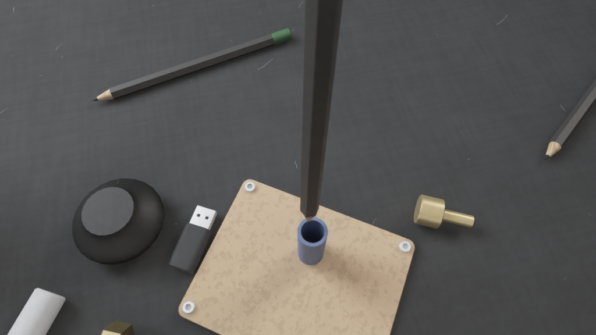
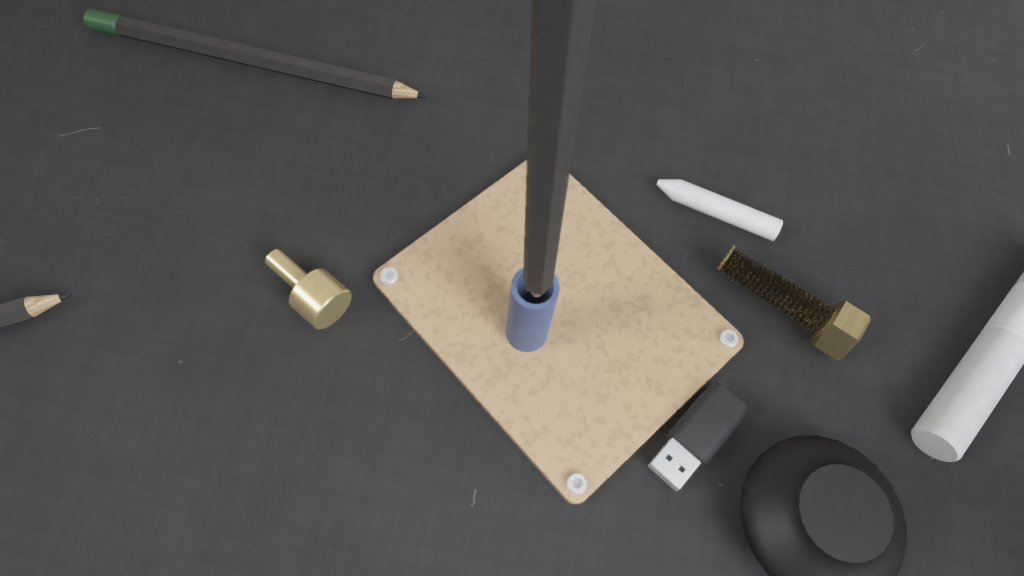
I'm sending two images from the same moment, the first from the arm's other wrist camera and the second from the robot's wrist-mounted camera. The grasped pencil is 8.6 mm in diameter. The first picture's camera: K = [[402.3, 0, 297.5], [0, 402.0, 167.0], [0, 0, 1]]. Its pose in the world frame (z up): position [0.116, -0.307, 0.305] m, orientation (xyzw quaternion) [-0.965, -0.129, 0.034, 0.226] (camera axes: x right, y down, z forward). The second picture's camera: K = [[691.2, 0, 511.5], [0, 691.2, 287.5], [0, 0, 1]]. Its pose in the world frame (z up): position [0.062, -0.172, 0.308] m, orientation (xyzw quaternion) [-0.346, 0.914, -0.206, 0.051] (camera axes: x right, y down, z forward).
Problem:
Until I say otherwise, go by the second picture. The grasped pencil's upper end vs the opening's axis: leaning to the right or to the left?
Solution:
Left
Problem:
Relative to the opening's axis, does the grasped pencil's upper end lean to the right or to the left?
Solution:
Left
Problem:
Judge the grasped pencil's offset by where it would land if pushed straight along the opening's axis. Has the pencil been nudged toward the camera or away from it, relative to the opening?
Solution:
Toward it
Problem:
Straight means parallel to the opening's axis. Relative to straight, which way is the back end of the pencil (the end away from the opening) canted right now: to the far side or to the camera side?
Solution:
Camera side
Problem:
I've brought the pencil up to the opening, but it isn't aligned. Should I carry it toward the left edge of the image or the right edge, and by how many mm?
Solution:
The left edge, 0.9 mm
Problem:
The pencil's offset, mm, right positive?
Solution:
0.9 mm
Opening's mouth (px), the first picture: (312, 231)
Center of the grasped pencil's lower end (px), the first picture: (308, 221)
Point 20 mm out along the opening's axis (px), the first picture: (313, 217)
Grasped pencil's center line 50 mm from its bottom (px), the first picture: (312, 166)
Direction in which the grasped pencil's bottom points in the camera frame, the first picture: [-0.01, 0.53, 0.85]
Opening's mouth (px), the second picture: (535, 286)
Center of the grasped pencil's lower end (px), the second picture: (536, 296)
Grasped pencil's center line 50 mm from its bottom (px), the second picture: (542, 224)
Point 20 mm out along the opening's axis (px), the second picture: (541, 256)
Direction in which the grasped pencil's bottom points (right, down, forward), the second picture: [0.00, 0.34, 0.94]
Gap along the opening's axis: 2.8 mm
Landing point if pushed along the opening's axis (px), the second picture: (535, 300)
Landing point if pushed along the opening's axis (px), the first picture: (308, 223)
